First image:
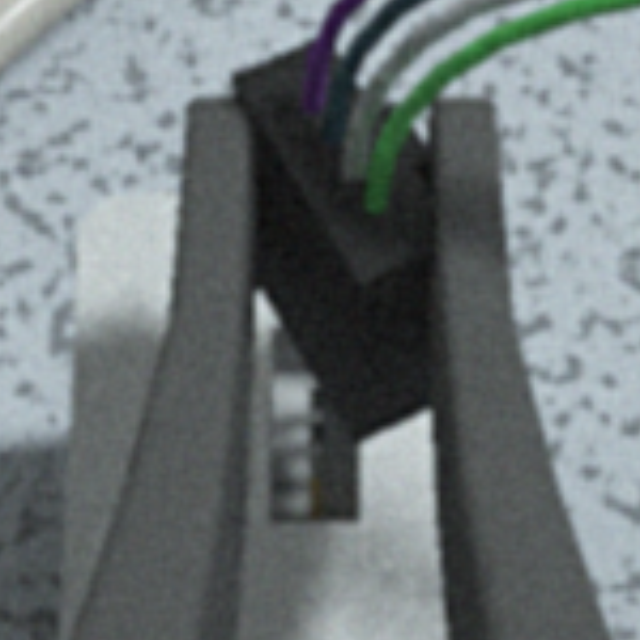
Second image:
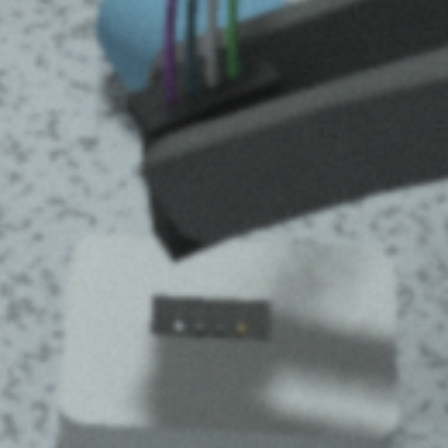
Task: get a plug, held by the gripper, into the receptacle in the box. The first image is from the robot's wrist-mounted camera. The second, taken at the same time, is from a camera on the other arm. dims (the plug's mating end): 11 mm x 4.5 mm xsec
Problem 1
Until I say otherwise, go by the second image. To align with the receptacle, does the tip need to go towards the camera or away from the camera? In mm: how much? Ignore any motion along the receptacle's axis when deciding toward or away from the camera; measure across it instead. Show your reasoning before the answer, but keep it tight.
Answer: The second image: tip at (216, 228), receptacle at (210, 317)
The first image: tip at (341, 346), receptacle at (314, 423)
Let g be the gap along the axis, d the offset away from the second image's camera, and s the offset to the right in the second image
s ≈ -0.1 mm
In the second image it looks 8.3 mm out along the axis: 0.64 g + 0.77 d = 8.3
In the first image it looks 1.4 mm across the axis (right is positive): 1.0 d - 0.04 s = 1.4
Solving: g = 11.3 mm, d = 1.4 mm
=> Towards, 1.4 mm
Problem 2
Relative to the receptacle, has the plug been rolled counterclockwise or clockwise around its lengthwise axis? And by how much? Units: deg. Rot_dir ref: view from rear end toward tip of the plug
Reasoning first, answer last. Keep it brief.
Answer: Across its tip, its midline runs from (163, 250) to (268, 206)
Matched to the receptacle, that would run from (157, 229) to (275, 226)
So it's rolled about 28° counterclockwise
=> Counterclockwise, 28°
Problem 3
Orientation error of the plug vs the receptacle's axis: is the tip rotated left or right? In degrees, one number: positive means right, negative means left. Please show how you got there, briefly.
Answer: Tip at (216, 228)
10 mm back along its center line: (208, 153)
If it were straight, that would be at (220, 153)
The difference has a component of 12.0 px left
At about 11.18 px/mm, that's 12.0 / 11.18 = 1.1 mm
Its rear end leans asin(1.1 / 10) = 6° that way, so its tip points right
=> 6
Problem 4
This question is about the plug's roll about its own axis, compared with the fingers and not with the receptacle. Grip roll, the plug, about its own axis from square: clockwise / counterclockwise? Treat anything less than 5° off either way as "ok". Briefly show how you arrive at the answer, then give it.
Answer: Across its tip, its midline runs from (163, 250) to (268, 206)
Square in the fingers, that would run from (157, 229) to (275, 226)
So it's rolled about 28° counterclockwise
=> Counterclockwise
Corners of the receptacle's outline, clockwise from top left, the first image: (270, 326), (360, 326), (360, 522), (267, 522)
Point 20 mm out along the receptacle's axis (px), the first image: (312, 279)
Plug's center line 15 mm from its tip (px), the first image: (342, 192)
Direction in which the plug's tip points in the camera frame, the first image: [0.00, 0.50, 0.86]
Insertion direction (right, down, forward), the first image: [0.00, 0.41, 0.91]
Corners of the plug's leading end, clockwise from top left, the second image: (152, 234), (257, 191), (279, 221), (173, 266)
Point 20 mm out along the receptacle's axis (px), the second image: (220, 175)
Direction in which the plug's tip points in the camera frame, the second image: [0.13, 0.60, 0.79]
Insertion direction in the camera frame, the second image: [0.02, 0.60, 0.80]
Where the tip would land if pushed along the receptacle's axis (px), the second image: (210, 306)
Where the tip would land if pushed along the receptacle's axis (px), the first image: (340, 422)
